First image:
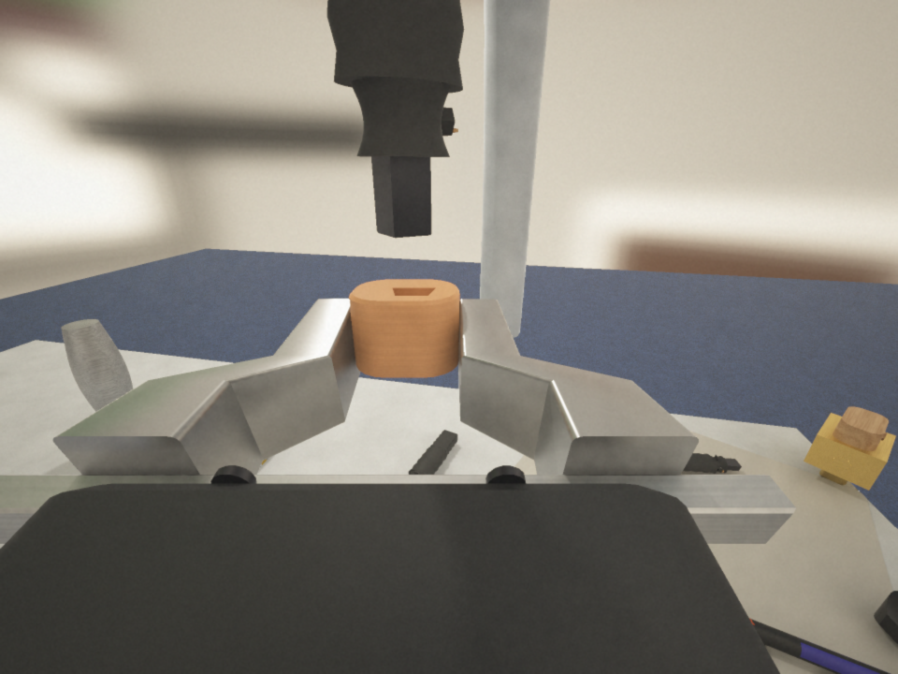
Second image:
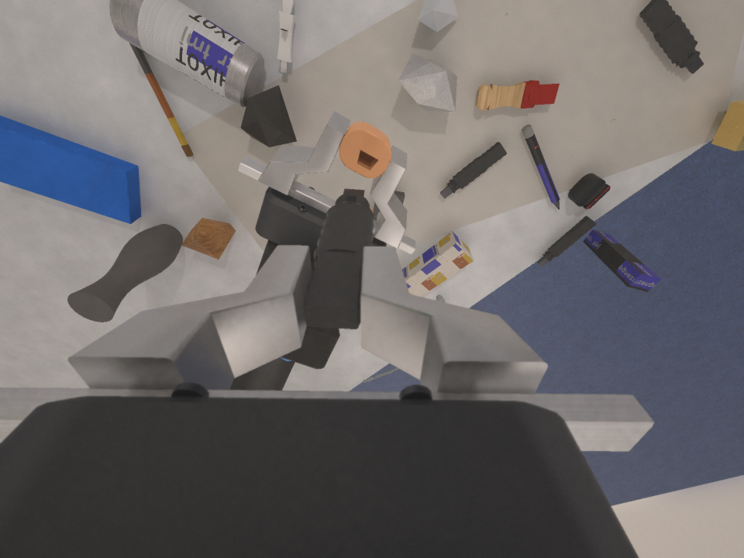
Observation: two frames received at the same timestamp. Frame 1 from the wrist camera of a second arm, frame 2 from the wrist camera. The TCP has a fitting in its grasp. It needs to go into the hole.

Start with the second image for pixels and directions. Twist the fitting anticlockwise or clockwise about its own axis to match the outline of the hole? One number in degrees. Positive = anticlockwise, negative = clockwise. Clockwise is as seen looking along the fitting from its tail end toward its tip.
-25

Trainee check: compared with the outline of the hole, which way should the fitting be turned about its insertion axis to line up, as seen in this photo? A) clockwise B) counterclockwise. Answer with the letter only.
A

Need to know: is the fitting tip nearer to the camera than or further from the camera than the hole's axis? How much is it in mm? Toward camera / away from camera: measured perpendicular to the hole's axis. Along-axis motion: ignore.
12.3 mm further

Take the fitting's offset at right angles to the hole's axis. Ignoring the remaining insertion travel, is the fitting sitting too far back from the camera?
Yes.

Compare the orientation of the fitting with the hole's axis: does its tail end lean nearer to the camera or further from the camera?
further

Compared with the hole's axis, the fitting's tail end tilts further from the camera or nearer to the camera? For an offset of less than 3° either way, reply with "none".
none

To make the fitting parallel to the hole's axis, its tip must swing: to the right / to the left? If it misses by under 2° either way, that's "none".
none

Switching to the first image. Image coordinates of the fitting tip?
(407, 234)

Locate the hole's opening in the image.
(412, 291)

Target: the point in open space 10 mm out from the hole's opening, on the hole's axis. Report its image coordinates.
(411, 245)

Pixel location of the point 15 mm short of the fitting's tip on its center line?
(403, 136)

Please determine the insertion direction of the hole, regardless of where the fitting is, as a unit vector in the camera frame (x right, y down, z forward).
[0.00, 0.92, 0.38]

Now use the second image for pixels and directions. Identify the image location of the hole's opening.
(366, 161)

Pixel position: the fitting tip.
(354, 195)

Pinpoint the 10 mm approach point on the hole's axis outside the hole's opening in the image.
(365, 167)

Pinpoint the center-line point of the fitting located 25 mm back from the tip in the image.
(349, 220)

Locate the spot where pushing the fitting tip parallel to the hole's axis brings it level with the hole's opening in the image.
(356, 184)

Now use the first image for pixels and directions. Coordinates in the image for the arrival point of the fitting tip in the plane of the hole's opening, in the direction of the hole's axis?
(410, 310)
